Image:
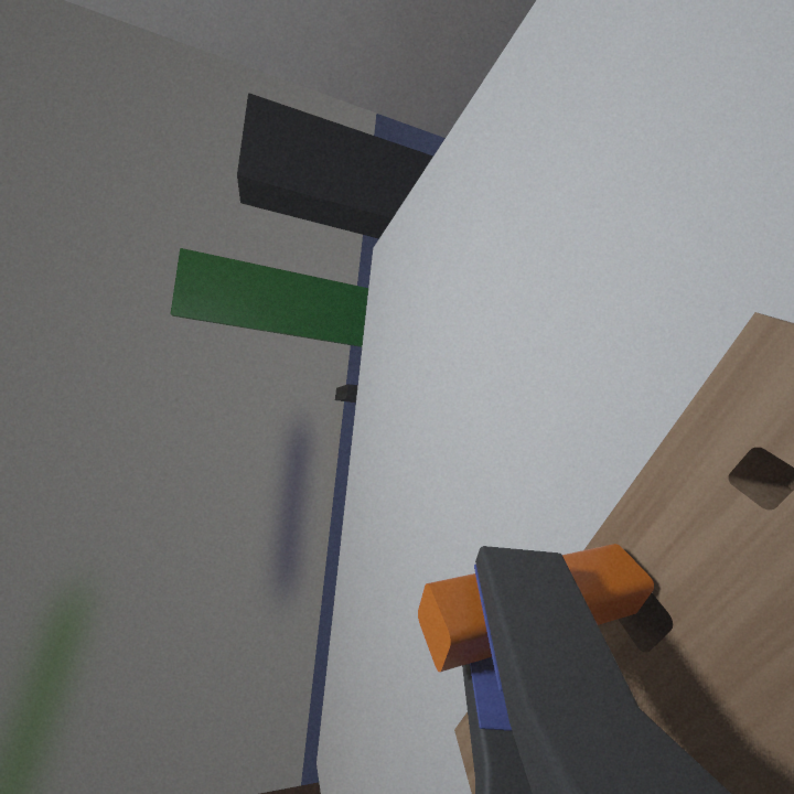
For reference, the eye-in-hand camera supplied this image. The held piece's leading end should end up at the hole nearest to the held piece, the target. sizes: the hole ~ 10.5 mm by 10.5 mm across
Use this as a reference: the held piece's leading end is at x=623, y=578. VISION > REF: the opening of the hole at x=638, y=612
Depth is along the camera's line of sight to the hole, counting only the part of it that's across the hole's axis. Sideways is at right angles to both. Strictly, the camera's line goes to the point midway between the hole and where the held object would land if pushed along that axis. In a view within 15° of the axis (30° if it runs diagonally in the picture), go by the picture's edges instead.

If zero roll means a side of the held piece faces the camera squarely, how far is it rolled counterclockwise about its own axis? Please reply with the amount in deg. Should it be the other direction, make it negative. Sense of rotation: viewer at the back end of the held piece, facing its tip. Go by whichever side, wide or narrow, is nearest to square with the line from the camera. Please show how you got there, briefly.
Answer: Across its tip, its midline runs from x=604, y=556 to x=644, y=601
Square to the camera, that would run from x=611, y=551 to x=637, y=606
So it's rolled about 27° counterclockwise
Answer: +27

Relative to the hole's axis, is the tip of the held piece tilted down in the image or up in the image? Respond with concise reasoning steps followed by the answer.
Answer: Tip at x=623, y=578
30 mm back along its center line: x=491, y=611
If it were straight, that would be at x=489, y=582
The difference has a component of 29.1 px down in the image
At about 6.71 px/mm, that's 29.1 / 6.71 = 4.3 mm
Its back end leans asin(4.3 / 30) = 8° that way, so its tip points up in the image
Answer: Up
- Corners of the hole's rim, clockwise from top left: x=633, y=570, x=677, y=624, x=643, y=657, x=606, y=602
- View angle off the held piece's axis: 46°
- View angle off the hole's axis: 42°
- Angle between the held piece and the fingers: 72°
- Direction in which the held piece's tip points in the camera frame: [0.94, -0.03, 0.34]
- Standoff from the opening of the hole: 2.0 mm
